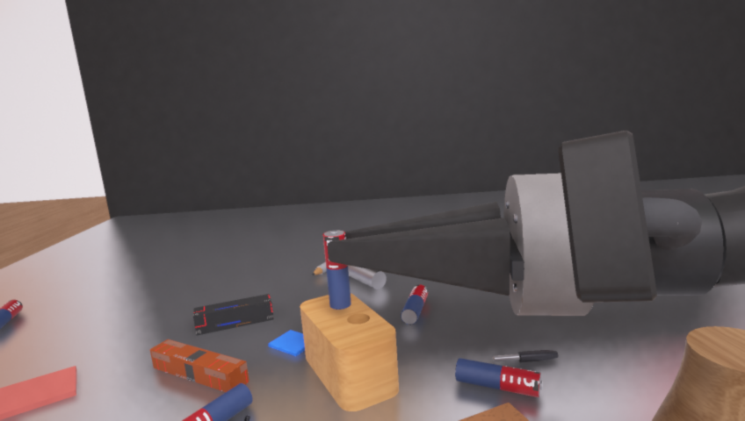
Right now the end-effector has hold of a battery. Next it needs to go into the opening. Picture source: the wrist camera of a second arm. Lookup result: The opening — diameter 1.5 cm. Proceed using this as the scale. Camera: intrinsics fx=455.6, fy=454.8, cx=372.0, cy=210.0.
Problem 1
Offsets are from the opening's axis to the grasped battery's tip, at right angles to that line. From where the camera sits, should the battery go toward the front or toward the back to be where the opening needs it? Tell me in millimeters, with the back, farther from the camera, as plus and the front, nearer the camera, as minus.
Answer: -7.8 mm
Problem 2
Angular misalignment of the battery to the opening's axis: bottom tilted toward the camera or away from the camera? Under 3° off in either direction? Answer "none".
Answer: none
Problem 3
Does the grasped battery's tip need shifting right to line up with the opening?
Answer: yes
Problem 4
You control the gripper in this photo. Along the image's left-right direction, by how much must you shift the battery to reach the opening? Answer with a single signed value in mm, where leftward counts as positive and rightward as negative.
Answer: -11.0 mm
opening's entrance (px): (358, 318)
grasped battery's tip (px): (340, 305)
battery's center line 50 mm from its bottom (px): (334, 233)
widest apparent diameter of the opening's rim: 23 px
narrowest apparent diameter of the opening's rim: 11 px
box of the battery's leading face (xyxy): [329, 300, 351, 309]
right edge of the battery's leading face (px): (351, 304)
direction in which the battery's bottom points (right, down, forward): [0.07, 0.97, 0.23]
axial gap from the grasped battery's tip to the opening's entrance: 7.2 mm
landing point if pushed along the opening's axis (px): (341, 315)
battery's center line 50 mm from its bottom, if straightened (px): (334, 233)
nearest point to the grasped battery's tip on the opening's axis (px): (357, 308)
